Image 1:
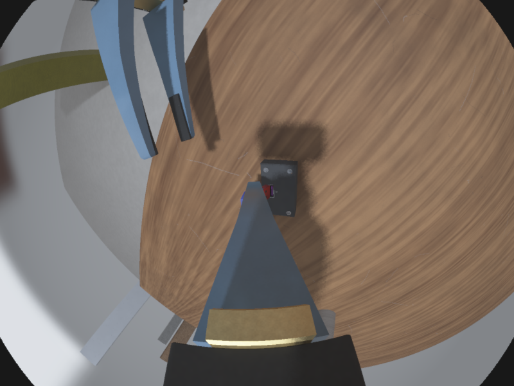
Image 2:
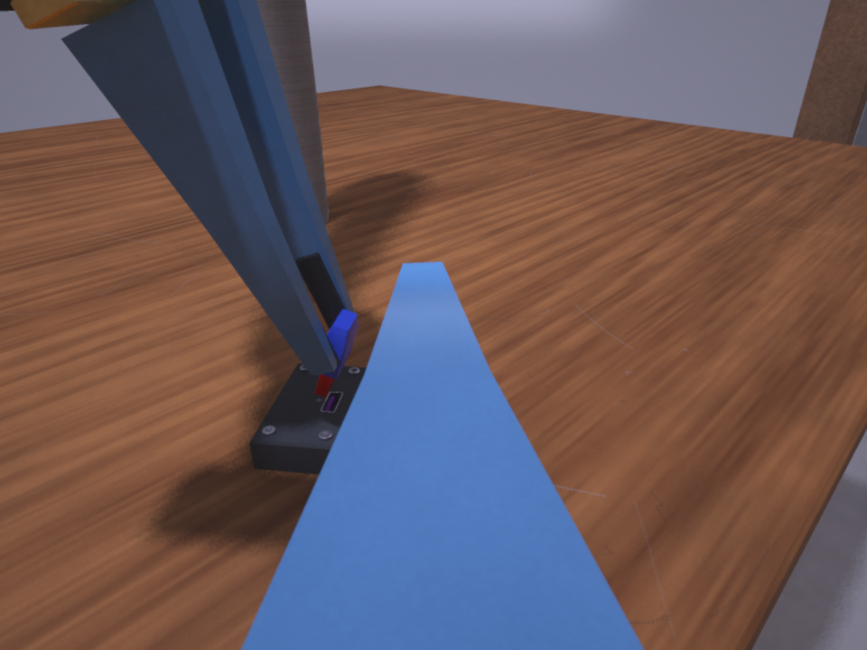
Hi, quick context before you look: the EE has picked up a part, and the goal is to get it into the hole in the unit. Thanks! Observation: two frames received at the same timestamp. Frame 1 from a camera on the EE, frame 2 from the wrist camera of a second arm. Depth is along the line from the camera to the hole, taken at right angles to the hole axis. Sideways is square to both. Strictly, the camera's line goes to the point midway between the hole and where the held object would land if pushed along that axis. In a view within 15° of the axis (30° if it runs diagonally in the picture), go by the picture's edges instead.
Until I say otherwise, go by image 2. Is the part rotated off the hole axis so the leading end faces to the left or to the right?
left
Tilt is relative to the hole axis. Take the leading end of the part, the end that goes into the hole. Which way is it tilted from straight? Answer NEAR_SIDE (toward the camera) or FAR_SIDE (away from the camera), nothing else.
FAR_SIDE
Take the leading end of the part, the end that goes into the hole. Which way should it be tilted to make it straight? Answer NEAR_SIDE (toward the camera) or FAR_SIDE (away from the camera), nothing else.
NEAR_SIDE
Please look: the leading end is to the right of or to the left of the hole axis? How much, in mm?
2.0 mm left
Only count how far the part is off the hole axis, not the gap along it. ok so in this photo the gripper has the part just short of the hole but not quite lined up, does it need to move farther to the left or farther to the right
farther to the right
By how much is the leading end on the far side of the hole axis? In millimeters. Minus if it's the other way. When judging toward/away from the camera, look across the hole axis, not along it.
-5.2
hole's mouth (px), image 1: (270, 191)
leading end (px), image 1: (267, 191)
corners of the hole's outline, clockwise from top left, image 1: (268, 184), (273, 185), (273, 197), (268, 196)
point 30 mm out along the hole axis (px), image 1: (261, 208)
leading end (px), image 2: (325, 386)
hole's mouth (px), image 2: (332, 401)
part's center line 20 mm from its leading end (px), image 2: (337, 345)
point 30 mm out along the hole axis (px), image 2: (324, 335)
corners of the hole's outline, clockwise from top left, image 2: (330, 392), (342, 393), (333, 411), (321, 410)
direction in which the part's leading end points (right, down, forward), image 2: [-0.32, 0.80, 0.51]
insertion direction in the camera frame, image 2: [0.01, 0.88, 0.48]
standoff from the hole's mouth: 10.9 mm
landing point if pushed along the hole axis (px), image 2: (327, 410)
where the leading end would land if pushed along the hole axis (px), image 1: (270, 185)
